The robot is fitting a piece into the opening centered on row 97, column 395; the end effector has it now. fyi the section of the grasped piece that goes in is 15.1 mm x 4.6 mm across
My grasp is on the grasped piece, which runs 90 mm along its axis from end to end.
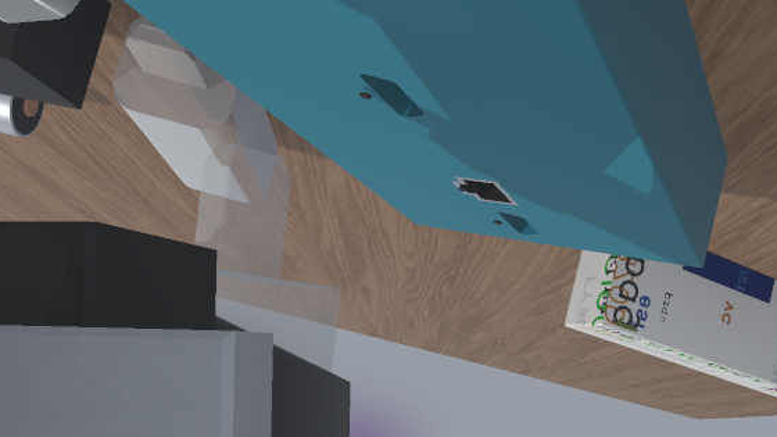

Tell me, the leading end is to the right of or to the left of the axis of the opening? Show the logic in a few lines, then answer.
Leading end at (255, 152), opening at (395, 97)
Gap along the axis ≈ 16.9 mm
Pushed straight in, it lands at (283, 50)
Its miss has a component of 120.9 px to the left
Scale that way ≈ 6.37 px/mm
Offset = 120.9 / 6.37 = 19.0 mm
Answer: left

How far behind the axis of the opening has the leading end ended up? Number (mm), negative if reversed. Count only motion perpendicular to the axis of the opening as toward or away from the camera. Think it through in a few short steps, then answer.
Leading end at (255, 152), opening at (395, 97)
Gap along the axis ≈ 16.9 mm
Pushed straight in, it lands at (283, 50)
Its miss has a component of 9.4 px toward the viewer
Scale that way ≈ 2.14 px/mm
Offset = 9.4 / 2.14 = 4.4 mm
Answer: -4.4

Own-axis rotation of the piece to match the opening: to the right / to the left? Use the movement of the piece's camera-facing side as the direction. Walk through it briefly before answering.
Across its leading end, its midline runs from (224, 143) to (283, 160)
Matched to the opening, that would run from (232, 143) to (276, 160)
So it's rolled about 17° to the left
Answer: right

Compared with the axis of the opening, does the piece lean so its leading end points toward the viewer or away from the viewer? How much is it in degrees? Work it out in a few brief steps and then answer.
If it were straight, the piece would be seen about 76° from end-on
It's seen about 81° from end-on
Its tail end leans 81 - 76 = 5° away from the viewer, so its leading end points toward the viewer
Answer: toward, 5°

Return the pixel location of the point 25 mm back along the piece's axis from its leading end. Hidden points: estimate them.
(237, 312)

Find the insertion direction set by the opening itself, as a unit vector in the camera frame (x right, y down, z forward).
[0.24, -0.97, 0.09]

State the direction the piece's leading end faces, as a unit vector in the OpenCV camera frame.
[0.12, -0.99, -0.04]

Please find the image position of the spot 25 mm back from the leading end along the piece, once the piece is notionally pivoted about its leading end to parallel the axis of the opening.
(212, 306)

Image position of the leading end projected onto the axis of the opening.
(369, 194)
